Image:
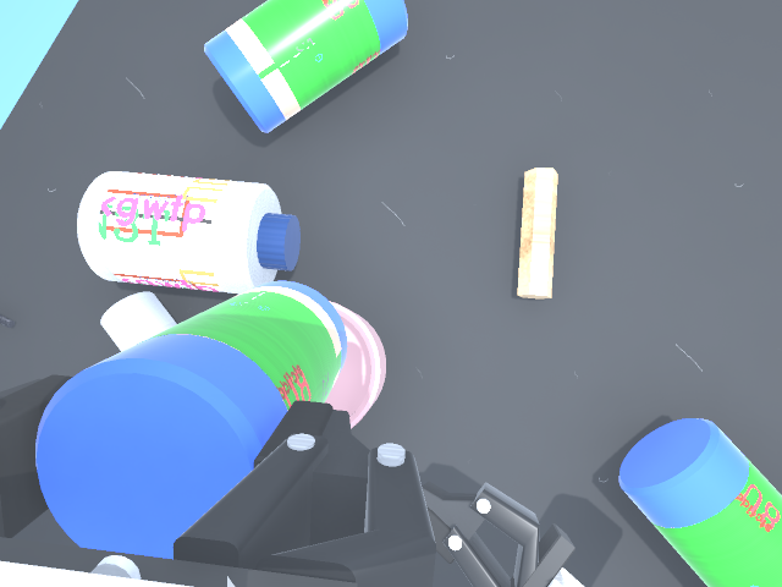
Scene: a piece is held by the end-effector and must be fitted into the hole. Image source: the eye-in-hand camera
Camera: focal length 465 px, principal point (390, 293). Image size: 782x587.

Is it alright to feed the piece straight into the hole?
No. Swing the piece's back end 18° up in the image, pivoting on its leading end. Move the piece 3 mm right and 11 mm down in the image. Then push it straight in.
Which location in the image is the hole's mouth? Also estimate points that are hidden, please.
(309, 369)
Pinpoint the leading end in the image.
(287, 340)
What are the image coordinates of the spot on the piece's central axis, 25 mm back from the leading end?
(262, 364)
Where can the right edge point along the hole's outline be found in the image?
(370, 369)
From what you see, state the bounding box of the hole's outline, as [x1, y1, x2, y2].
[248, 307, 370, 433]
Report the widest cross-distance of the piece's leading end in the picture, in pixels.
113
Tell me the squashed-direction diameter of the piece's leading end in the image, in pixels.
105
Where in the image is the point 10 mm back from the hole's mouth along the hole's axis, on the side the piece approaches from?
(303, 370)
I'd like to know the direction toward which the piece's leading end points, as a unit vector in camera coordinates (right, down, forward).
[0.08, -0.19, 0.98]
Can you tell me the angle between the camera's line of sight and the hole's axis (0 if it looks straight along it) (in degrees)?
13
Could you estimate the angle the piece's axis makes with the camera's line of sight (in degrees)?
24
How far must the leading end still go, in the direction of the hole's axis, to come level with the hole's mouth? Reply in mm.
Unclear when looking along the axis: roughly 17 to 37 mm. A look from the side would settle it.
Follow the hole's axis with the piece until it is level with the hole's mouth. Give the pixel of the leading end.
(302, 341)
